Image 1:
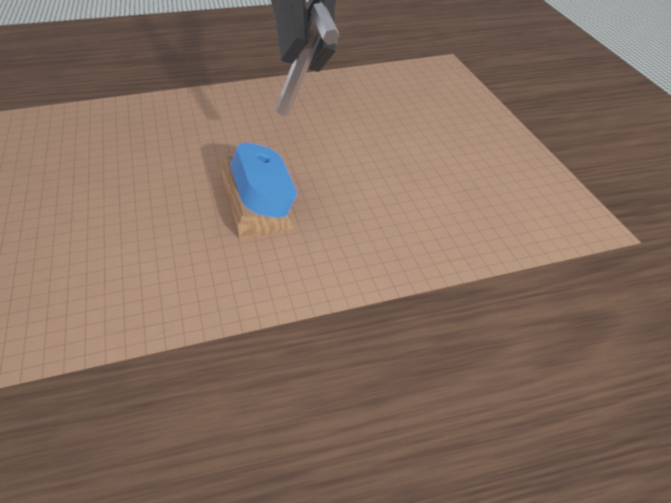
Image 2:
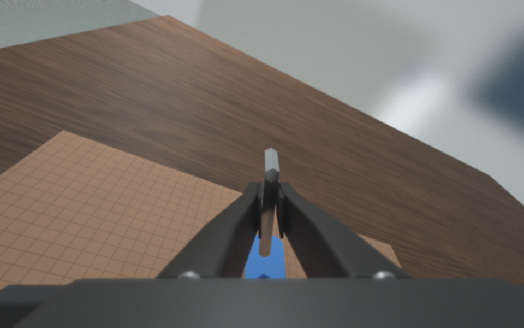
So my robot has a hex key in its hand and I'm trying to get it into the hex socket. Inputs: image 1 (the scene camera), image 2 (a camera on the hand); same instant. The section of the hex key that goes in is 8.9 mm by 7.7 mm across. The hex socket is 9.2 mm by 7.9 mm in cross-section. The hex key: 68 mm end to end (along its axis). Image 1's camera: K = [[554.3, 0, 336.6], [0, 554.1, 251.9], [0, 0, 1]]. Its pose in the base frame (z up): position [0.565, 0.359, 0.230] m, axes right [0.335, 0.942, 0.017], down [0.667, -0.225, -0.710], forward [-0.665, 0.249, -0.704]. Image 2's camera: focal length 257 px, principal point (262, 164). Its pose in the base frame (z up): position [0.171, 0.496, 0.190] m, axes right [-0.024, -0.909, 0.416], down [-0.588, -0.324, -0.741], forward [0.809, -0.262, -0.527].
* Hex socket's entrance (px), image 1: (263, 157)
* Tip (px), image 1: (281, 111)
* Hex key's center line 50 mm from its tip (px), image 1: (311, 37)
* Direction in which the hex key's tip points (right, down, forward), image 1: [-0.39, 0.64, 0.66]
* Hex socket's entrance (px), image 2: (263, 280)
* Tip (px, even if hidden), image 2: (264, 252)
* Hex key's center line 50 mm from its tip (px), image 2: (270, 191)
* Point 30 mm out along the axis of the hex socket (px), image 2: (263, 256)
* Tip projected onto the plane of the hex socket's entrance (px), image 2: (263, 280)
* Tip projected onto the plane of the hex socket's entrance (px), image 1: (262, 157)

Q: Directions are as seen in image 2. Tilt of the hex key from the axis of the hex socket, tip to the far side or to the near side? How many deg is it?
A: Near side, 8°

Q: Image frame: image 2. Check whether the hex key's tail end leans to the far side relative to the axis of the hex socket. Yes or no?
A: Yes

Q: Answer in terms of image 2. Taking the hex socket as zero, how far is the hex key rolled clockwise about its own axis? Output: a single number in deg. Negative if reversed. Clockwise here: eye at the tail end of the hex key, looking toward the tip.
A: 0

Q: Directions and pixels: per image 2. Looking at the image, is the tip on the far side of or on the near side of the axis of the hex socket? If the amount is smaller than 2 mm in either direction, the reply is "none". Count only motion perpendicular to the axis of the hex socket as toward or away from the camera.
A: none

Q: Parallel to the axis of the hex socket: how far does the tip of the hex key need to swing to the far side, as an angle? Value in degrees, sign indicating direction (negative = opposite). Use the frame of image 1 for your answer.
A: -8

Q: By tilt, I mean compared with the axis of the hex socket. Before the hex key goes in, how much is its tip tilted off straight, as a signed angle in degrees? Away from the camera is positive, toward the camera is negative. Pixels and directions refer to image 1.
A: +8°
